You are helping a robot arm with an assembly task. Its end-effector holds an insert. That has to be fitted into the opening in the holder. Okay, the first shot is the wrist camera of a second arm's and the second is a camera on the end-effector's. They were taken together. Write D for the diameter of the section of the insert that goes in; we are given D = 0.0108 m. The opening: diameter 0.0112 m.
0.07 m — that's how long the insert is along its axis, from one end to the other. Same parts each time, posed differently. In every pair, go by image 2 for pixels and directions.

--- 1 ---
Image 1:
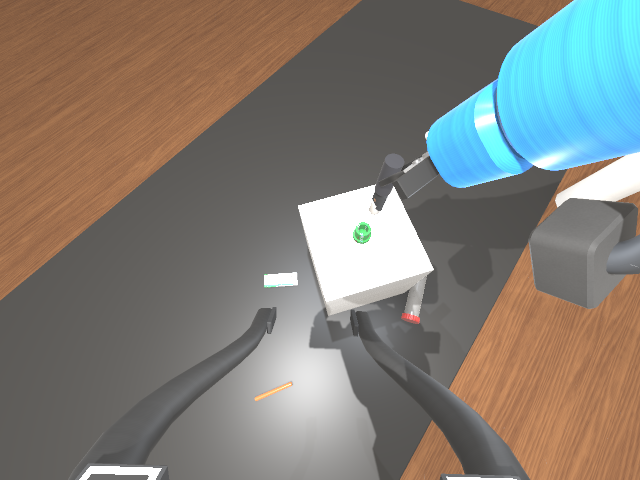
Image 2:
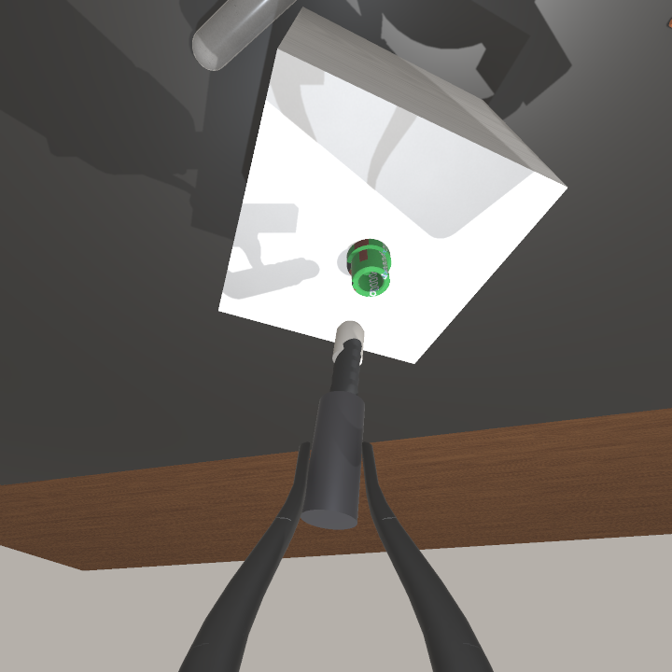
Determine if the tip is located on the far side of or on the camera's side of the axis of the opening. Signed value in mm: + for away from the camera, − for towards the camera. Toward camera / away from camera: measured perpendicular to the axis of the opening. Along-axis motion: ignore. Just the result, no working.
-1
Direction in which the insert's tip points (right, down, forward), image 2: [0.11, -0.72, 0.69]

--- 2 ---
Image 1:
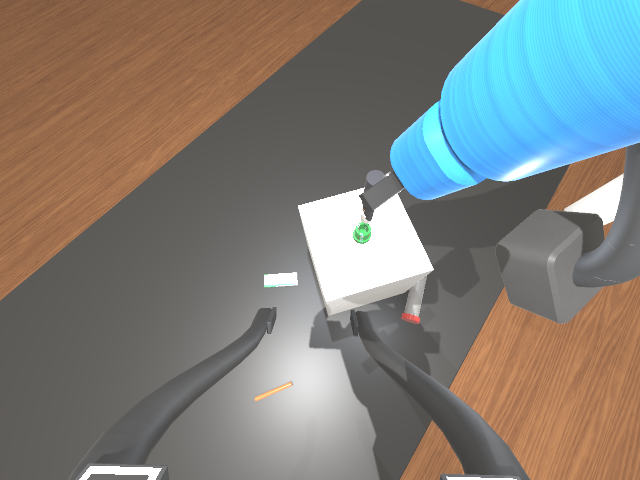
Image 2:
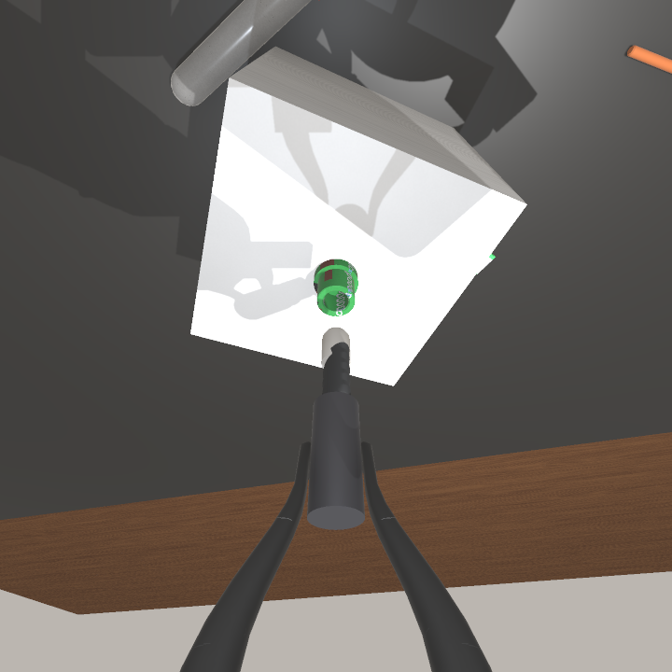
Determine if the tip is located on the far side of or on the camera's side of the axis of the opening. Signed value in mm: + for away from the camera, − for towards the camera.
0
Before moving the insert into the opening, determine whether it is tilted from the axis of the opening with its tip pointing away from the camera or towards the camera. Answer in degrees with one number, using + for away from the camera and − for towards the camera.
0
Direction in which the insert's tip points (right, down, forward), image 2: [0.00, -0.67, 0.74]

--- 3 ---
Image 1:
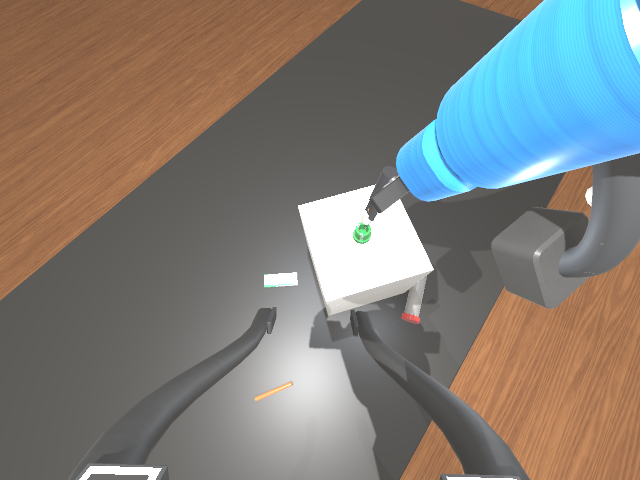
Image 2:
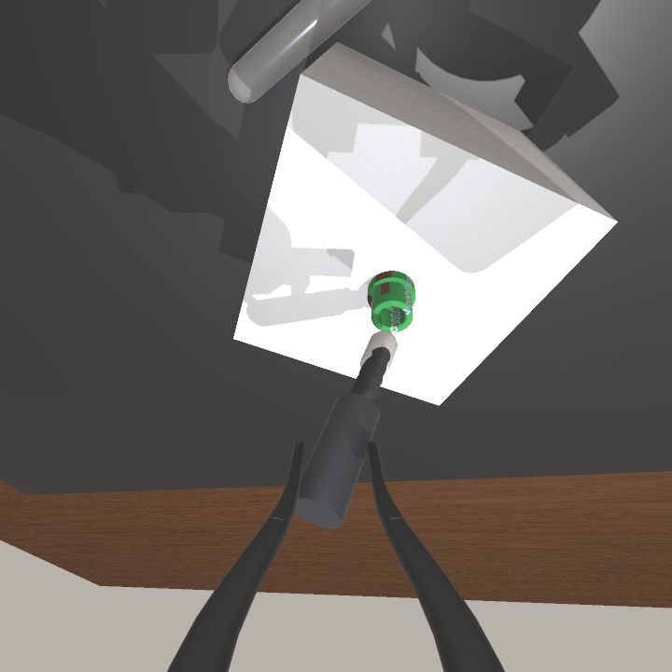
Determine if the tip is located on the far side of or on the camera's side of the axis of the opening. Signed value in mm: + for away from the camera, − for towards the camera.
1
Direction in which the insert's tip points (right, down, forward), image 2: [0.35, -0.64, 0.69]

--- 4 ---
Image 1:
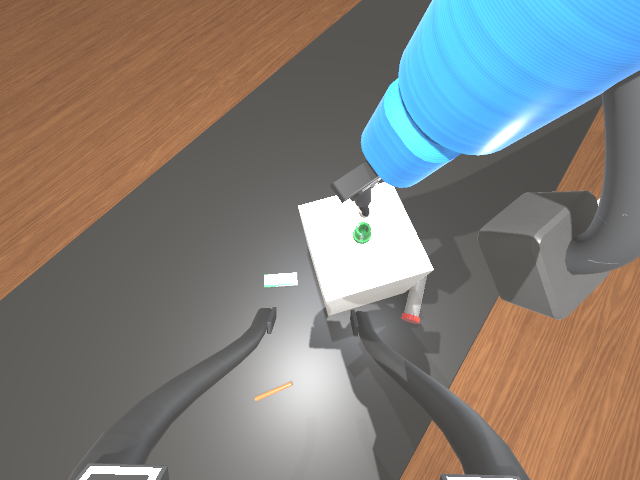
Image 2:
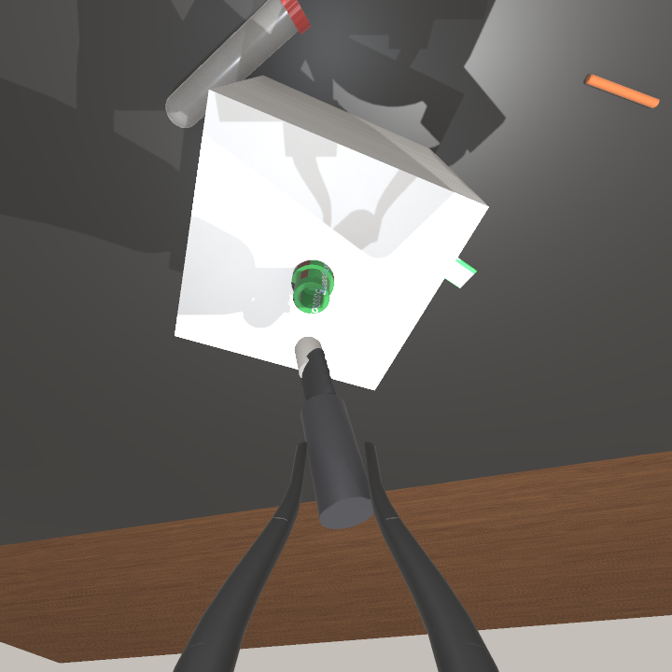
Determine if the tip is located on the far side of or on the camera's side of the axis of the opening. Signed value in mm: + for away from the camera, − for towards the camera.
3
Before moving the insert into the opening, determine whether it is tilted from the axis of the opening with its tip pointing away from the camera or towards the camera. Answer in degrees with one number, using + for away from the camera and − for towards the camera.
2
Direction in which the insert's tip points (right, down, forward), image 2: [-0.21, -0.59, 0.78]

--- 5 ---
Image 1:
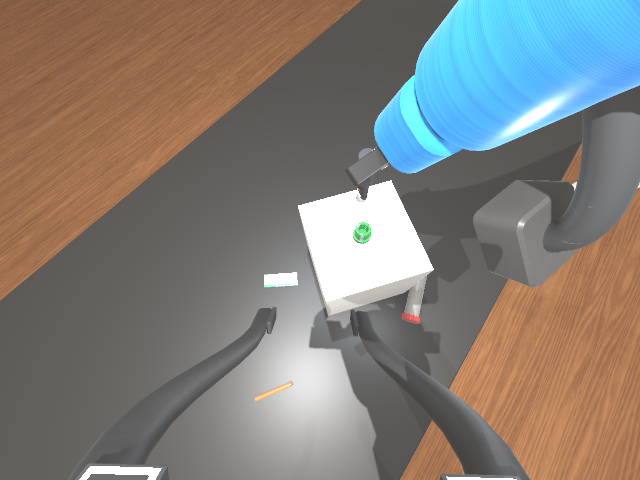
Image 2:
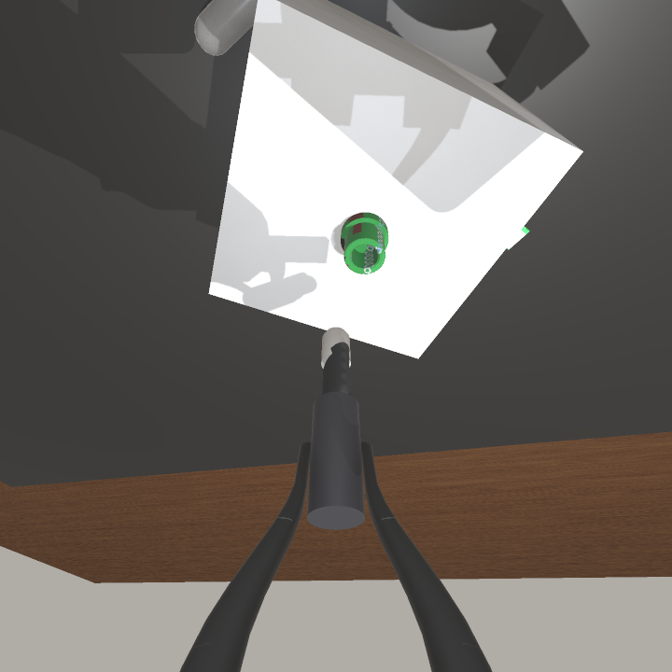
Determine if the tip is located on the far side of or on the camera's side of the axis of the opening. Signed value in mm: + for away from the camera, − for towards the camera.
20
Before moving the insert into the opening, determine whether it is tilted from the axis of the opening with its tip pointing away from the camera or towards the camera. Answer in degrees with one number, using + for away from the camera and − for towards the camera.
2
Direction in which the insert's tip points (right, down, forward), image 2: [0.00, -0.67, 0.74]

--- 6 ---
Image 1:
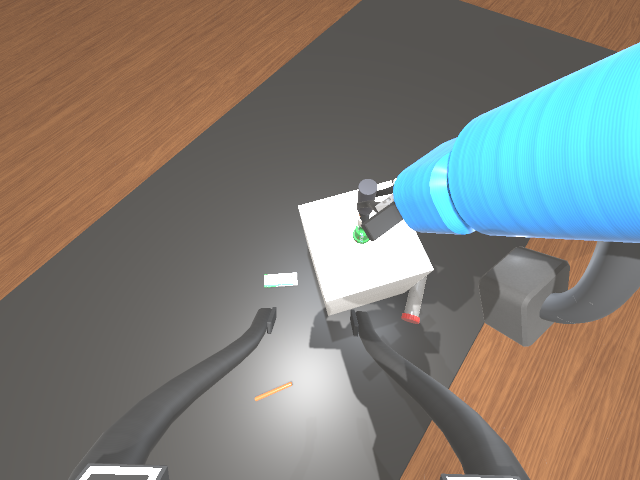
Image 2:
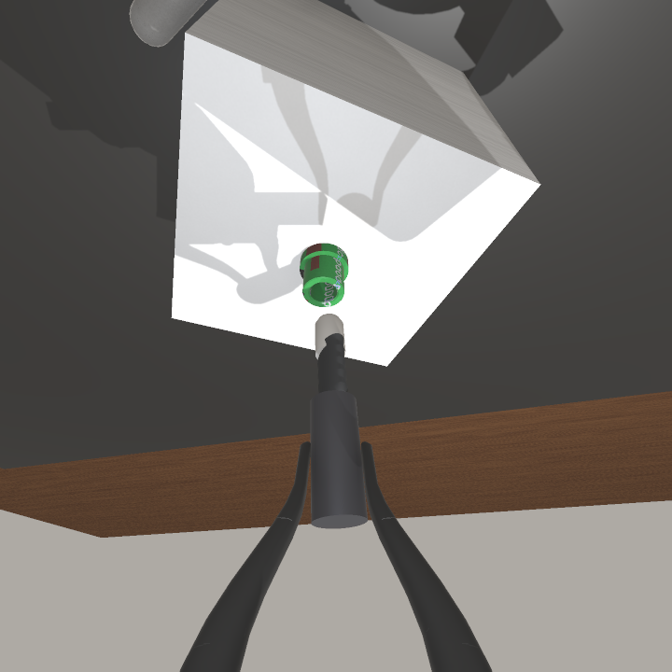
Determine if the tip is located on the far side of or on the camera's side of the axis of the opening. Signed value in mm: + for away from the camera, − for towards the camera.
1
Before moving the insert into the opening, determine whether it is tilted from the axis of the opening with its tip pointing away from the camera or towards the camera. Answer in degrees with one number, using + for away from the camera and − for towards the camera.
0
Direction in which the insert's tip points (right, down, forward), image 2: [-0.05, -0.77, 0.63]
